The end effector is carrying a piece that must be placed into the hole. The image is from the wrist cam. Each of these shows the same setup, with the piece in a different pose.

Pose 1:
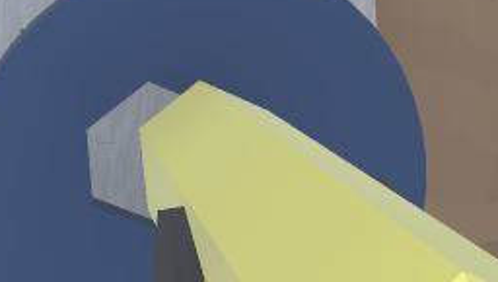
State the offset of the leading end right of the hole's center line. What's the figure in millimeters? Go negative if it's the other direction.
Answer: 8.0
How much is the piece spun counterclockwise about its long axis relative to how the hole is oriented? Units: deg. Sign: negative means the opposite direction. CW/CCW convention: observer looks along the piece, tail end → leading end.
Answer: 0.0
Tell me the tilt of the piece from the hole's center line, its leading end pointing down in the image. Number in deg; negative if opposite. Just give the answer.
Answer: 9.8
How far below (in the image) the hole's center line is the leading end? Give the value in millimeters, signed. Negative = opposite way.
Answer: -4.1
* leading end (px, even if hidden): (207, 157)

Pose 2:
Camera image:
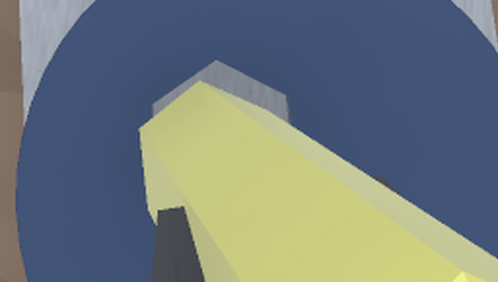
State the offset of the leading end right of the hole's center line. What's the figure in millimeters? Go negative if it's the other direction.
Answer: -3.4
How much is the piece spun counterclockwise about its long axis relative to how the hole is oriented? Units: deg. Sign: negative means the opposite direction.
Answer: 2.5
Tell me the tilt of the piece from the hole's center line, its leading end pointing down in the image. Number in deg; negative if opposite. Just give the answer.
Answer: -1.7
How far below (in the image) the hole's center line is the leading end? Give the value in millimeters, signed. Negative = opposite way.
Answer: 2.5
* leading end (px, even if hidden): (207, 157)
